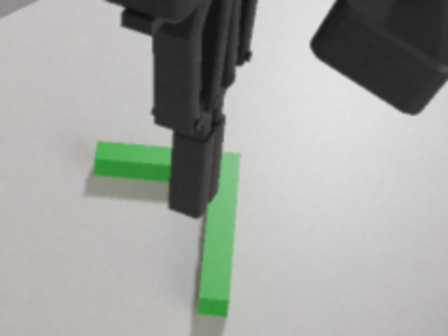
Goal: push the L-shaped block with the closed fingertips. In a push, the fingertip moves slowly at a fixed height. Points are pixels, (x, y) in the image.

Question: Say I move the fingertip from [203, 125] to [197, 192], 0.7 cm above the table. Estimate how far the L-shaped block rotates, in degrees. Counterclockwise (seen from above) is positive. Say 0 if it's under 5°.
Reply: 0
